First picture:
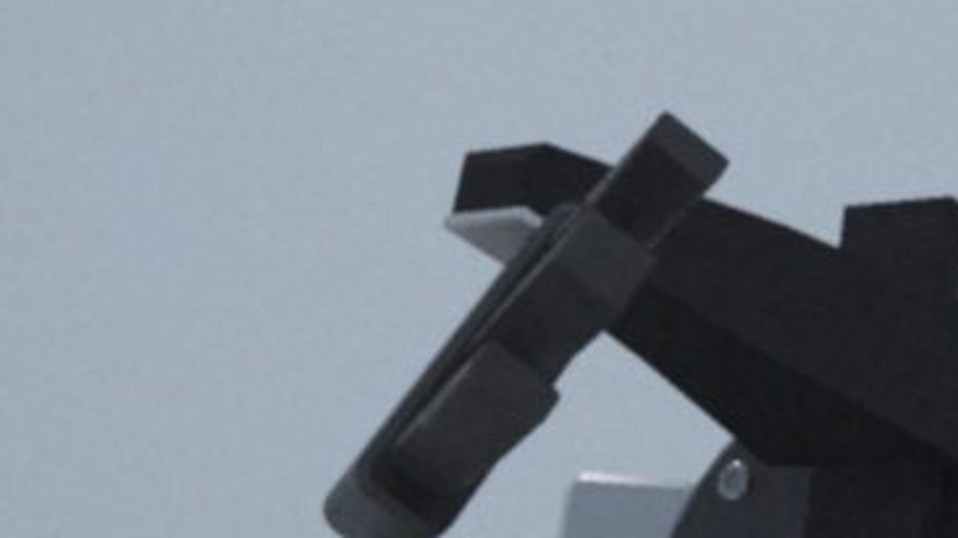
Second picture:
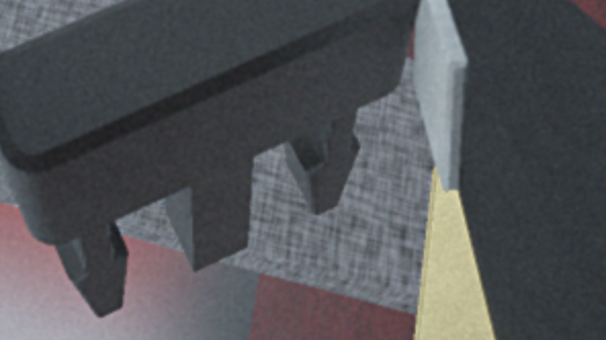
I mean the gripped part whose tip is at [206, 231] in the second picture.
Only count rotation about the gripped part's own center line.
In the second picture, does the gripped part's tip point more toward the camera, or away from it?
Away
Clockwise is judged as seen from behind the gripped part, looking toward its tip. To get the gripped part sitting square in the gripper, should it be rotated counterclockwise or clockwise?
Clockwise
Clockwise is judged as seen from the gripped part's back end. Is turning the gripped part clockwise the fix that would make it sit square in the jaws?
Yes
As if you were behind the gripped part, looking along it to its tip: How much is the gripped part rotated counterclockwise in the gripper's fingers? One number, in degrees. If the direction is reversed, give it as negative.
24.5
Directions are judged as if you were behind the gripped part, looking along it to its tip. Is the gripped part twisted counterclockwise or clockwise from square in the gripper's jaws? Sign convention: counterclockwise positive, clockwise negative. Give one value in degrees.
24.5
